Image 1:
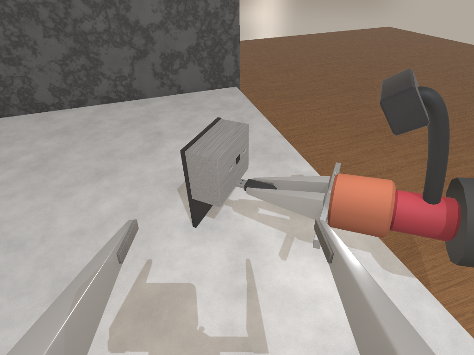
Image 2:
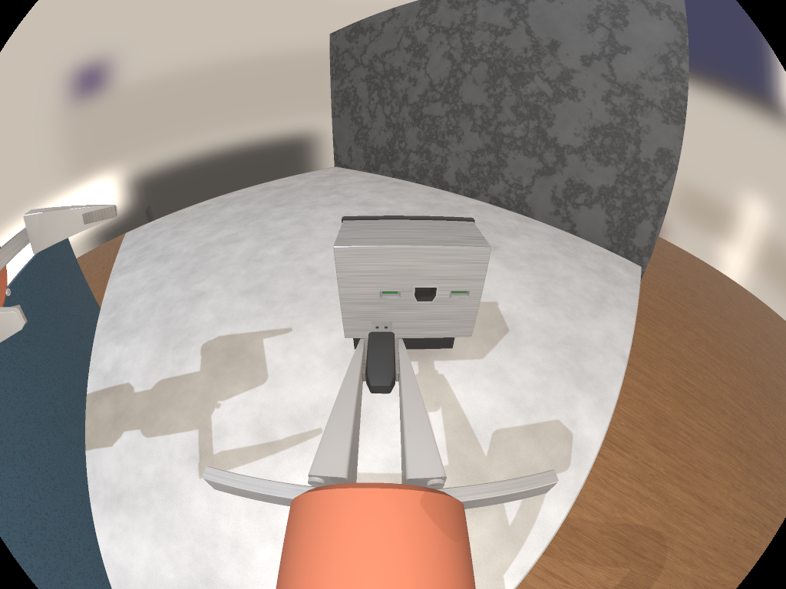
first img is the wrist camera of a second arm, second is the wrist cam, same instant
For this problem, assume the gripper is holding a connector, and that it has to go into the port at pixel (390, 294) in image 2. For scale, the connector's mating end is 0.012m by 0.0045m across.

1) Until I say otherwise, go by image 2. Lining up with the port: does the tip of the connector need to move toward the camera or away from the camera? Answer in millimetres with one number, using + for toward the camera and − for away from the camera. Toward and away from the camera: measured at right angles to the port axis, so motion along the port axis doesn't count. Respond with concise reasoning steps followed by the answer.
Image 2: tip at [381, 324], port at [390, 294]
Image 1: tip at [237, 182], port at [230, 168]
Let g be the gap along the axis, d the offset away from image 2's camera, and s the offset to the right in image 2
s ≈ -4.9 mm
In image 2 it looks 18.0 mm out along the axis: 0.58 g + 0.81 d + 0.02 s = 18.0
In image 1 it looks 12.3 mm out along the axis: 0.93 g + 0.22 d + 0.28 s = 12.3
Solving: g = 11.3 mm, d = 14.2 mm
So: 14.2

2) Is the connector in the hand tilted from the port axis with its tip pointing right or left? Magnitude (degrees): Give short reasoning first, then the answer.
Tip at [381, 324]
30 mm back along its center line: [381, 360]
If it were straight, that would be at [381, 360]
The difference has a component of 0.0 px left
At about 1.86 px/mm, that's 0.0 / 1.86 = 0.0 mm
Its tail end leans asin(0.0 / 30) = 0° that way
So: 0°

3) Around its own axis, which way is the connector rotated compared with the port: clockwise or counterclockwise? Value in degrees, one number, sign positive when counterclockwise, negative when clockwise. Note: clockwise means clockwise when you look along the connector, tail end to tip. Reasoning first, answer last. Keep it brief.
Across its tip, its midline runs from [372, 323] to [391, 324]
Matched to the port, that would run from [372, 324] to [391, 323]
So it's rolled about 0°
So: 0
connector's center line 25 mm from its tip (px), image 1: [256, 187]
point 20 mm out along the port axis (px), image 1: [245, 172]
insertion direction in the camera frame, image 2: [0.00, -0.58, 0.81]
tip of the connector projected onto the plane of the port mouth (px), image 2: [382, 312]
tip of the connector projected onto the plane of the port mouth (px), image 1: [229, 180]

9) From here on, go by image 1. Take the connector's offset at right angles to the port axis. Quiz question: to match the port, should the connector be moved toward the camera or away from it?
Toward it

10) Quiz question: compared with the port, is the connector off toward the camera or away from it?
Away from it
